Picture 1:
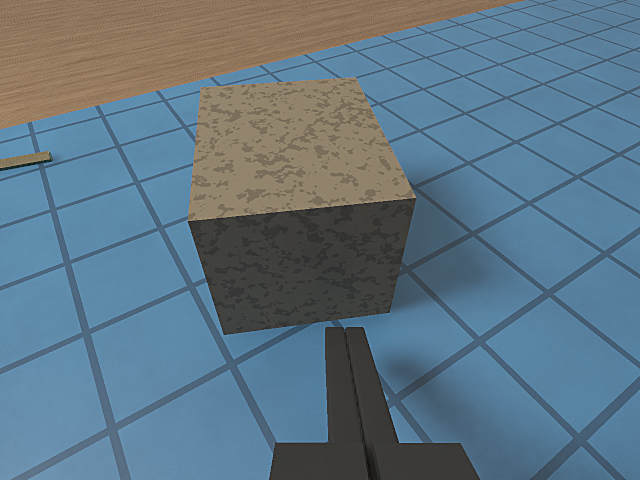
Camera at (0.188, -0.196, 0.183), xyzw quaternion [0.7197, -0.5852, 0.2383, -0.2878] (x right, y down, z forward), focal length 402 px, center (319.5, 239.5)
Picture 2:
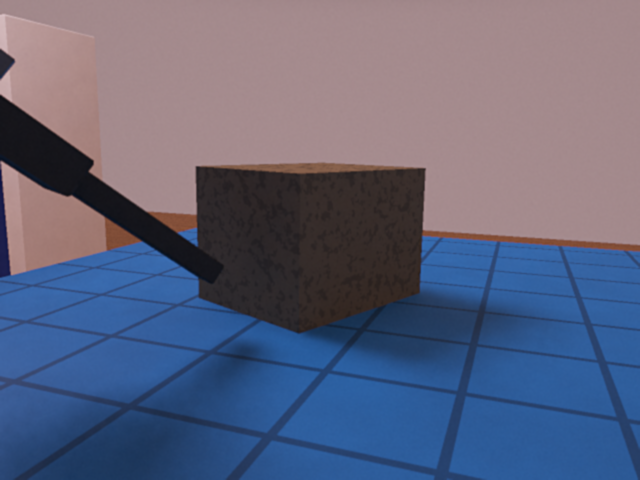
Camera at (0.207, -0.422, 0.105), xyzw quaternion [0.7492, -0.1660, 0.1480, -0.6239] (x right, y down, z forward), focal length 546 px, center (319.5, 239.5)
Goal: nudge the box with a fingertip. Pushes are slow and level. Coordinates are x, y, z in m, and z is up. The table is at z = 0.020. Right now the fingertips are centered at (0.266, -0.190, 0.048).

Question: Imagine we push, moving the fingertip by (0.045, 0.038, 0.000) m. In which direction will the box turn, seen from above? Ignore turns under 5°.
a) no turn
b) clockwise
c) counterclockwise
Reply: b
